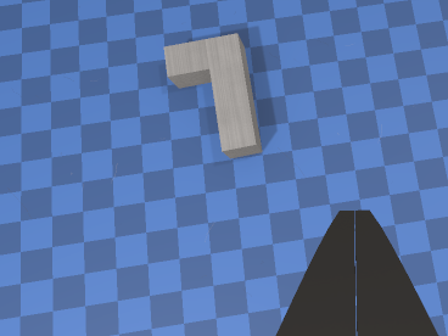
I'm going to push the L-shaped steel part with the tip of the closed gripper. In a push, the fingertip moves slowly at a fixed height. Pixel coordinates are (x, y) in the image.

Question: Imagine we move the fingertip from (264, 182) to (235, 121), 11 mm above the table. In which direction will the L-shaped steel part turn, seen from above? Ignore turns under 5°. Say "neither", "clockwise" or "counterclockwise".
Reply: neither

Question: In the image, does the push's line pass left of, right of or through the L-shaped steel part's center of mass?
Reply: Through it

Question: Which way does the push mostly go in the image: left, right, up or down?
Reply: up
